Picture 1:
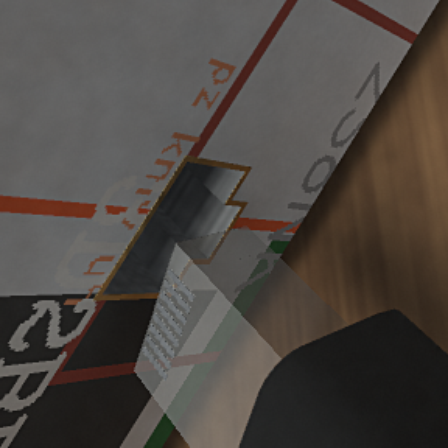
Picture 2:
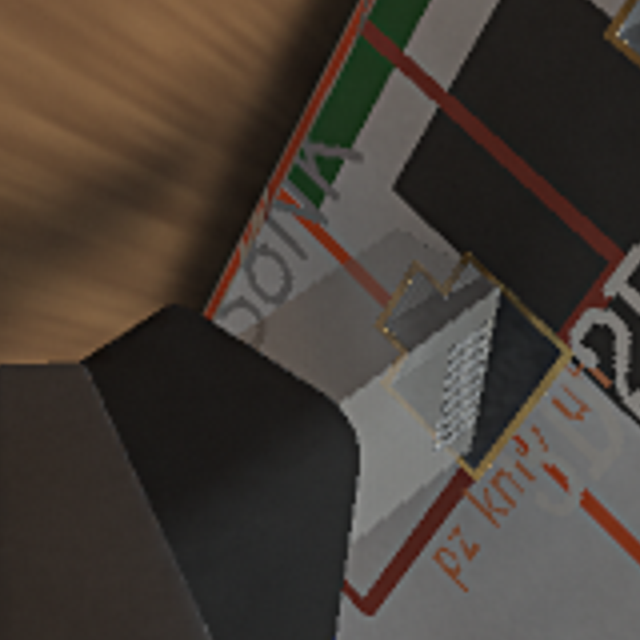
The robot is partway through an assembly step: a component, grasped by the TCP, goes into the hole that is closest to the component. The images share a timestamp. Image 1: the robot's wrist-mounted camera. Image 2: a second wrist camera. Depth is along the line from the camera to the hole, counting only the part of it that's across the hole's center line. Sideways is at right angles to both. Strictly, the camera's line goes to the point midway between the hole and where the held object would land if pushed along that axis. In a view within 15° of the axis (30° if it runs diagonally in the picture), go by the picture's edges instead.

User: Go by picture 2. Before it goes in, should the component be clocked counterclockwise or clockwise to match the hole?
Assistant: clockwise
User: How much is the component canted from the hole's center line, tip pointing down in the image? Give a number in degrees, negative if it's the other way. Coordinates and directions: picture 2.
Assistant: -3
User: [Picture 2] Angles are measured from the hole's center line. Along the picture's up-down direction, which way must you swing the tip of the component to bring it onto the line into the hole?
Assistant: Downward
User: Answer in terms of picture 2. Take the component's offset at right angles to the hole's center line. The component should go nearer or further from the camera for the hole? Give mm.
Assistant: Further, 3.0 mm.
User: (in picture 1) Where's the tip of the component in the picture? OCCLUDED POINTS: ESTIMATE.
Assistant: (190, 294)
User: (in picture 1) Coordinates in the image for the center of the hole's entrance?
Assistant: (177, 229)
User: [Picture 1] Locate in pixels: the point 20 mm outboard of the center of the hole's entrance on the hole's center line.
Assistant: (336, 401)
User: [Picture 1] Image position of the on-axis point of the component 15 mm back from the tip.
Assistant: (304, 425)
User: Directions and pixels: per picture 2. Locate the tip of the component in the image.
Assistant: (436, 337)
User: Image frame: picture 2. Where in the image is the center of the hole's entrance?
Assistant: (472, 369)
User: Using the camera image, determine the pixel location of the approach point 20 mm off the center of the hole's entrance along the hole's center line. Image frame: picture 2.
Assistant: (223, 532)
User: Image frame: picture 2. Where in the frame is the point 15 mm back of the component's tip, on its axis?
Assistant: (252, 473)
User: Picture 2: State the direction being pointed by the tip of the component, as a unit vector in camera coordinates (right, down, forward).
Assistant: [0.76, -0.39, 0.52]
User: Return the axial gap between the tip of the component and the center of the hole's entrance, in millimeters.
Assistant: 3.5 mm
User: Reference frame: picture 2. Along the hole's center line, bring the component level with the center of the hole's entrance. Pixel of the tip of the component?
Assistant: (477, 311)
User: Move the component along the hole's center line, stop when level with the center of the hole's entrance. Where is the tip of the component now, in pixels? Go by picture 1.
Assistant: (167, 267)
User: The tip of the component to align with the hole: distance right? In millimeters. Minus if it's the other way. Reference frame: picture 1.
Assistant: 2.4
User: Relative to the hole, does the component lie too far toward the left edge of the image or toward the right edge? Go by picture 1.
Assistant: It lies too far toward the left edge.
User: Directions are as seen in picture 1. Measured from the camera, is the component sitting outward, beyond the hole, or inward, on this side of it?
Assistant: Outward
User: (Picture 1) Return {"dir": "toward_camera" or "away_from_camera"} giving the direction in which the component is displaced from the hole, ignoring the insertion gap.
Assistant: {"dir": "away_from_camera"}
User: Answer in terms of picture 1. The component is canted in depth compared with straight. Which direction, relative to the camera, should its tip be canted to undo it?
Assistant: Toward the camera
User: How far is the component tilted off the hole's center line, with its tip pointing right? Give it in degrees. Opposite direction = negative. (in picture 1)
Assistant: 0
